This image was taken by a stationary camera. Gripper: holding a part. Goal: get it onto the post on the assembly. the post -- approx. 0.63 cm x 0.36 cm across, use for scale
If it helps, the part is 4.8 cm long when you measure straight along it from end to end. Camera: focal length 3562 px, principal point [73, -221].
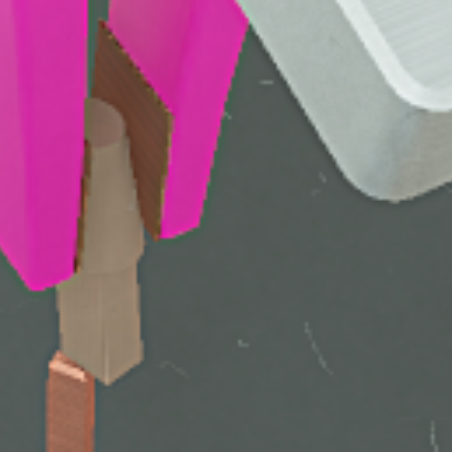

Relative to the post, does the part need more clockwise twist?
No.
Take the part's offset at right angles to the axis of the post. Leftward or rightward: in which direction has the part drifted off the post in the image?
Rightward
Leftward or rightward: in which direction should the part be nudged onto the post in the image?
Leftward
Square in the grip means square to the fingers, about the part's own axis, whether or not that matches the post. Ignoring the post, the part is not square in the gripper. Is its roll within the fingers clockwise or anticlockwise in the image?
Anticlockwise
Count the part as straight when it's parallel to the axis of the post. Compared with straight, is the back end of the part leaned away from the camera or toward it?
Away from the camera
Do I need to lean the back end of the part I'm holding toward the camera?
Yes.
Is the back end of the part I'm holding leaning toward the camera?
No.
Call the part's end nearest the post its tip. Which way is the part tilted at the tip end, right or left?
Right
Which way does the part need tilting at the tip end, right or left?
Left
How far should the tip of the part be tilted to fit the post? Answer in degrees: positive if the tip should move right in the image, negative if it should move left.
-4.2°
